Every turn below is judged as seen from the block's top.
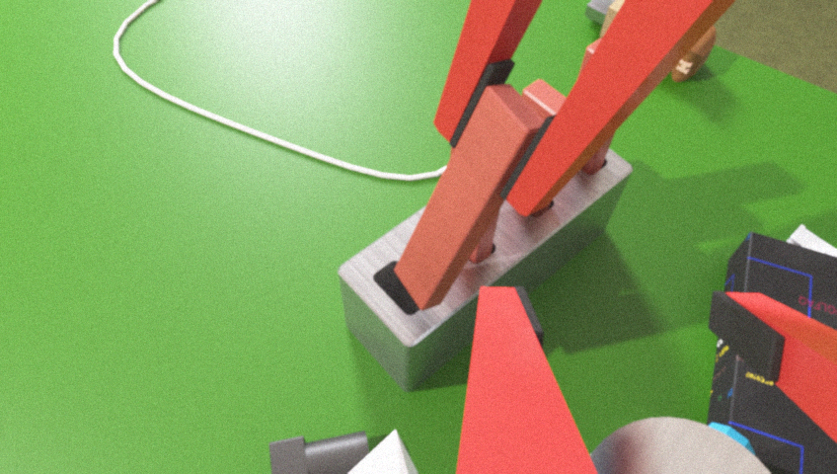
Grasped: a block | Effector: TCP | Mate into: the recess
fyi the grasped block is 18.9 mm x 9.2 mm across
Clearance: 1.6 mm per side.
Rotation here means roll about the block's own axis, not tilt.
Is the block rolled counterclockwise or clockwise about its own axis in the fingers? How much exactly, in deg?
clockwise, 7.6 degrees

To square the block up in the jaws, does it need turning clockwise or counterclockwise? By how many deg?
counterclockwise, 7.6 degrees
